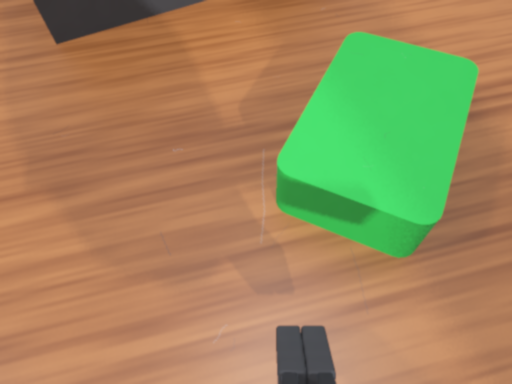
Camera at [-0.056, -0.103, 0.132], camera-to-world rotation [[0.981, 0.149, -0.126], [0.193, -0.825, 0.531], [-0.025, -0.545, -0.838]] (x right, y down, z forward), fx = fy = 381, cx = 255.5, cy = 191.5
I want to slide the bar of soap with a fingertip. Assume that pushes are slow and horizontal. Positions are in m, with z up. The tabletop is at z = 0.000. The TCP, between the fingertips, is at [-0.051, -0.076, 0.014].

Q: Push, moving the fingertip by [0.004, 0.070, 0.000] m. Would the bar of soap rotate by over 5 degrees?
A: Yes.

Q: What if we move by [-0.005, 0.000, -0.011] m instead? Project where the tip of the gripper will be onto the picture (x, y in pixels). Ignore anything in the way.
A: [281, 341]

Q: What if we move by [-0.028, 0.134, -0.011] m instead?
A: [279, 63]
